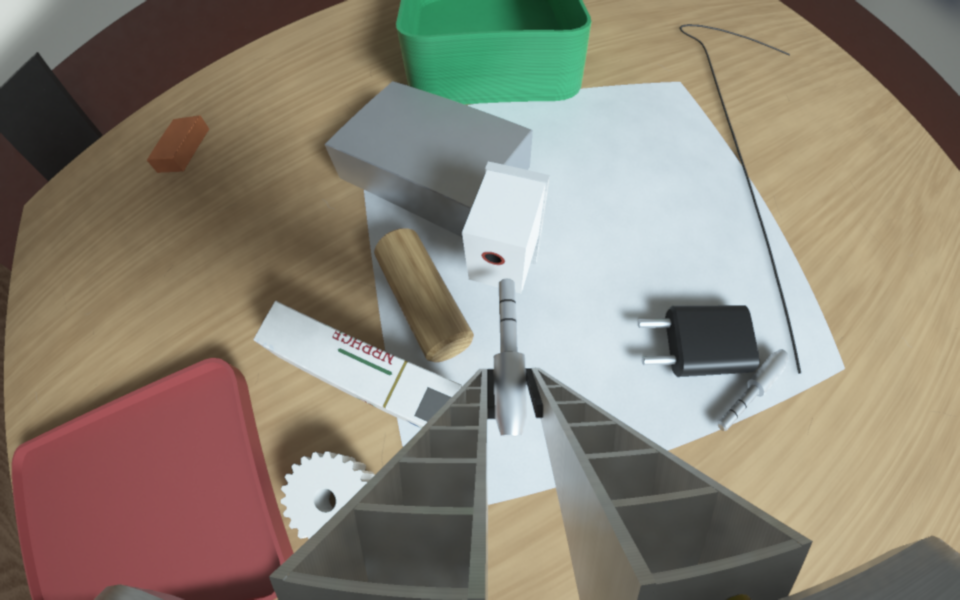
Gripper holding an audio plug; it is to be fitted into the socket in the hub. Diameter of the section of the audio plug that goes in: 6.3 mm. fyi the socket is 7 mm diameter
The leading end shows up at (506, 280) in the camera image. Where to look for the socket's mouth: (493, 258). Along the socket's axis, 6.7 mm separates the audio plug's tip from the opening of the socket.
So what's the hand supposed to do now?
Swing the audio plug's rear end 17.7 deg left and 2.3 deg farther from the camera, pivoting on its leading end. Shift the audio plug 7.6 mm left and 1.3 mm closer to the camera. Then guide it straight in.
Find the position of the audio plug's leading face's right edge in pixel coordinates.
(512, 281)
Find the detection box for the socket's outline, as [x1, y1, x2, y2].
[484, 253, 501, 263]
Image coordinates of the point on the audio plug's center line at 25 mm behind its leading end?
(508, 342)
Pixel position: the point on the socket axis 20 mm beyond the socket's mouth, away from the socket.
(477, 303)
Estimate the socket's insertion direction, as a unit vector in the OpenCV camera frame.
[0.30, -0.87, 0.38]
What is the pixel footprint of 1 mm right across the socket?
2.6
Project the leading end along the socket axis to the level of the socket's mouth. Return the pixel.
(511, 266)
